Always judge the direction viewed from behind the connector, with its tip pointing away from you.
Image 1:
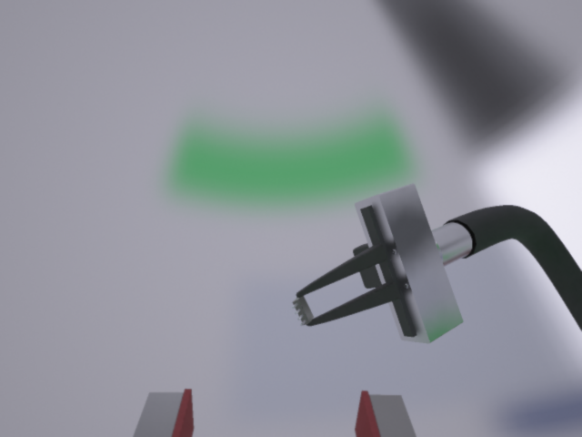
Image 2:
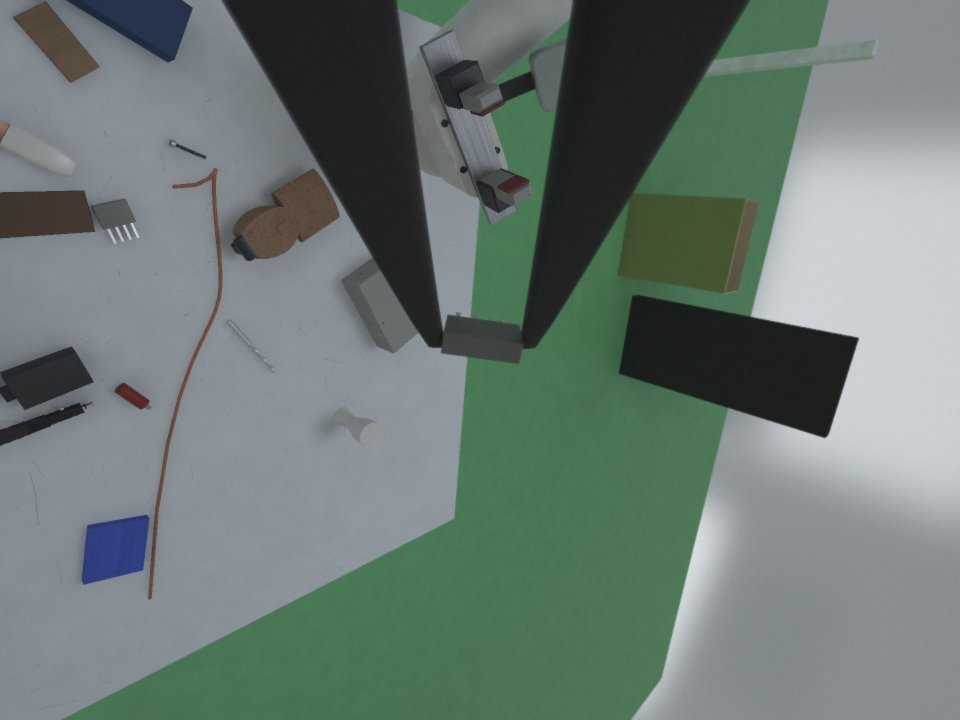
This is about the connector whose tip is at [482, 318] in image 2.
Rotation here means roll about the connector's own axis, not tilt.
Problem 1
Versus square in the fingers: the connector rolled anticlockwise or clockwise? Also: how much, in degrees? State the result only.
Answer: Clockwise, 7.9°
